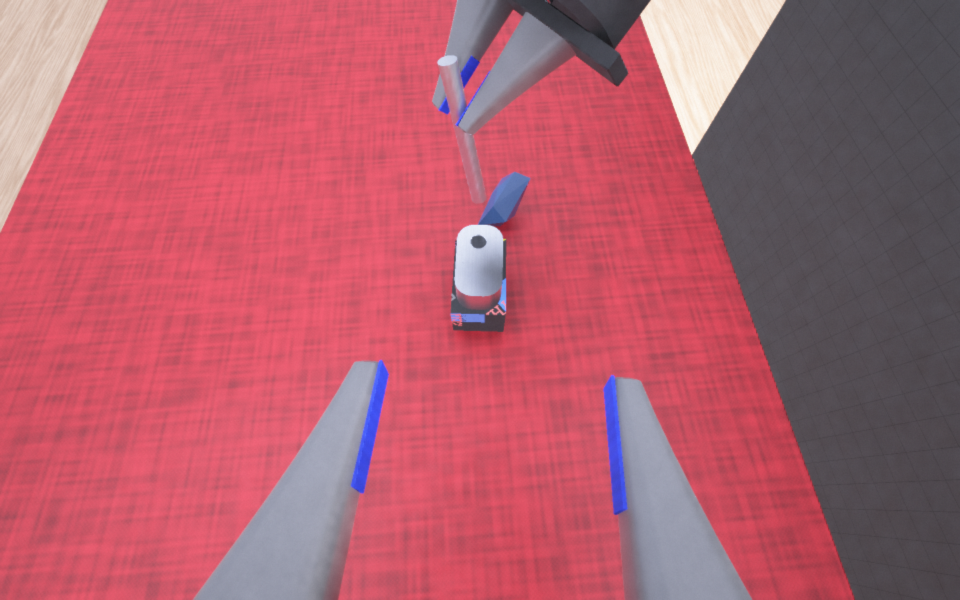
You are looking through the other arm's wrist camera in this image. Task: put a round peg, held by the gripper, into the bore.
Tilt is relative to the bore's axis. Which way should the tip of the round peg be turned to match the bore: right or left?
Left
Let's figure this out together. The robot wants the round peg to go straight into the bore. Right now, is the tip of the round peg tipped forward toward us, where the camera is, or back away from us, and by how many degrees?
Forward toward us, 11 degrees.
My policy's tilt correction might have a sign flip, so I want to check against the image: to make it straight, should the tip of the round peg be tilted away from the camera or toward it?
The tip should be tilted away from the camera.
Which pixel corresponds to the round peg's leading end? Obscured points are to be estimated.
(479, 198)
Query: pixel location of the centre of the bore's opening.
(478, 241)
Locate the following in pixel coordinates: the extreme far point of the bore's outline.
(478, 235)
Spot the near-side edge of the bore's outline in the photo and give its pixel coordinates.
(478, 248)
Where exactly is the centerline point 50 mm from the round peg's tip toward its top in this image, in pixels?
(458, 106)
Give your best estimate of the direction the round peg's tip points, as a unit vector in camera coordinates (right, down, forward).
[0.17, 0.57, 0.80]
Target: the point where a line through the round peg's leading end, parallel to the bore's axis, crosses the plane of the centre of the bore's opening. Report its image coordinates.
(479, 242)
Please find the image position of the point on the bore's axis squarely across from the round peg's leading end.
(478, 197)
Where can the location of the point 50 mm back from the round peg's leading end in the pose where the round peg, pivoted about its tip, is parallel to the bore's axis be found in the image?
(478, 119)
